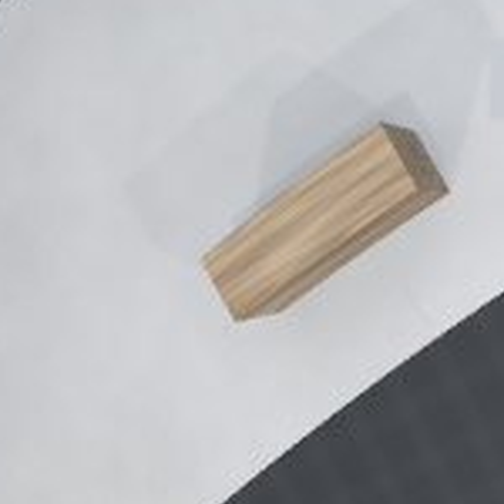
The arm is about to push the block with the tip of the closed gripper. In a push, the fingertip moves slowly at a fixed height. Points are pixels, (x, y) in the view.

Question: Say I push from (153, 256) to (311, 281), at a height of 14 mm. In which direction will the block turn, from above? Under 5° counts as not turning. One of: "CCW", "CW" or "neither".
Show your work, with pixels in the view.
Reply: In the view, it goes mostly right.
The center of mass is at (324, 223).
The push's line passes below the center of mass.
Pushing right, below the center of mass, turns it counterclockwise.
Answer: CCW
